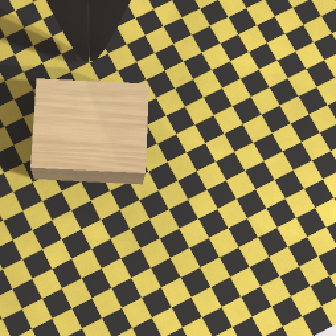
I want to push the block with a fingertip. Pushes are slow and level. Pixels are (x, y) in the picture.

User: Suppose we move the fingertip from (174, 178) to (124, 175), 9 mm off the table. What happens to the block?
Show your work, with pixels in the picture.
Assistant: In the picture, it goes mostly left.
The center of mass is at (90, 132).
The push's line passes below the center of mass.
Pushing left, below the center of mass, turns it clockwise.
Answer: It slides, and turns clockwise by about 15° (seen from above).
